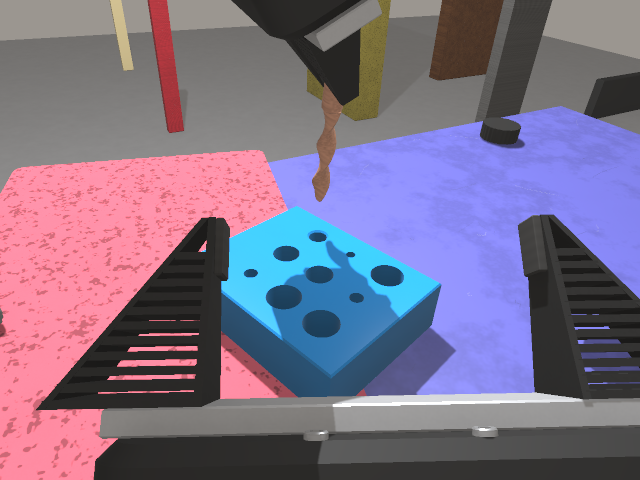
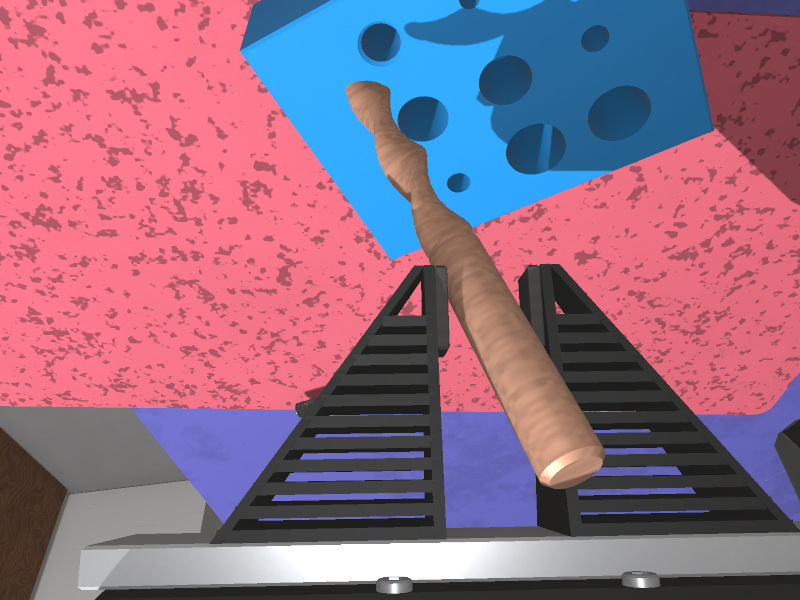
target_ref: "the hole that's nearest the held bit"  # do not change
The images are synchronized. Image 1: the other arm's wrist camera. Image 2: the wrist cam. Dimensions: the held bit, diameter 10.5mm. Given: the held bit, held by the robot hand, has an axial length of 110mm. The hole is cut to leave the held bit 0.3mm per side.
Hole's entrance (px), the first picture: [317, 235]
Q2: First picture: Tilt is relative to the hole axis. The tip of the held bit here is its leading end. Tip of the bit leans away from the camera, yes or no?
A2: Yes
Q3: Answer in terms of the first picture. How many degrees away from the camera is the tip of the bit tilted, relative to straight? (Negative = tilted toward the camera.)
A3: 16°
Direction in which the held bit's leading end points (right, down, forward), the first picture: [-0.11, 0.63, 0.77]
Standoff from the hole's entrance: 0.0260 m
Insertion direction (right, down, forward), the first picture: [-0.04, 0.82, 0.57]
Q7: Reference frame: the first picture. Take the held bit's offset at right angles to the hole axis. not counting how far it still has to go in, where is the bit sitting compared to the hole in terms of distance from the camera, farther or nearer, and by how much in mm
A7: farther, 4.1 mm
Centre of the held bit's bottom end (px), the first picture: [318, 195]
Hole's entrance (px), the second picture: [381, 44]
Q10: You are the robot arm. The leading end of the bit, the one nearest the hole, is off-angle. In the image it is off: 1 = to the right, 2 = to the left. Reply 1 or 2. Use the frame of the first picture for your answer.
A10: 2
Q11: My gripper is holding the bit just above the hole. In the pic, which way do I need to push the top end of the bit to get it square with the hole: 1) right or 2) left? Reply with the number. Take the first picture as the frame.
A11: 2
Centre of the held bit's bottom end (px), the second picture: [365, 89]
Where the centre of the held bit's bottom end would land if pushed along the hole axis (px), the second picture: [366, 41]
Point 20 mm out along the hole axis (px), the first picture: [319, 207]
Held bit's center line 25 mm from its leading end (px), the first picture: [323, 163]
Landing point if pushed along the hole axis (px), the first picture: [317, 232]
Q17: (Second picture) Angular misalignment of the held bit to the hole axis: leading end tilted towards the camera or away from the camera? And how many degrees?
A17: 1 deg towards
